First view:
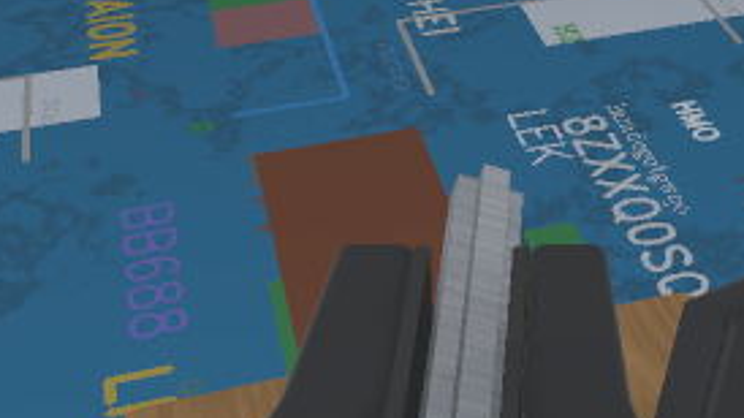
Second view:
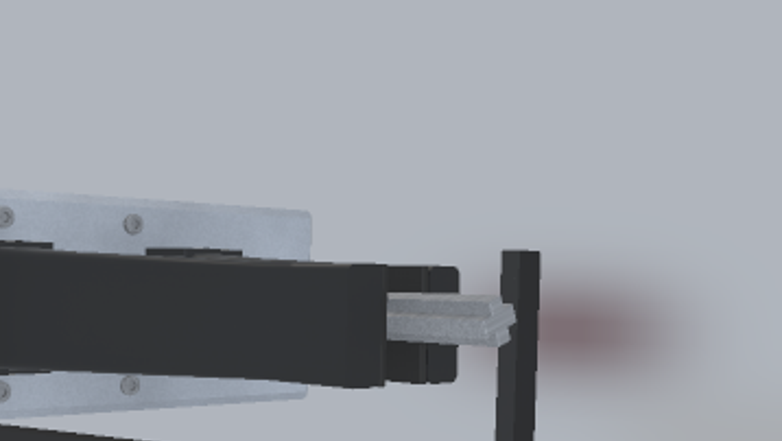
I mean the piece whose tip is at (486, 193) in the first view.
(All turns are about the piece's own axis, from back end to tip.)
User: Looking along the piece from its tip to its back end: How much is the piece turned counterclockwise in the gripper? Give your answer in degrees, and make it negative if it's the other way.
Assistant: 20
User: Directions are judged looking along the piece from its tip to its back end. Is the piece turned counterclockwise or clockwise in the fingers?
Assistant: Counterclockwise
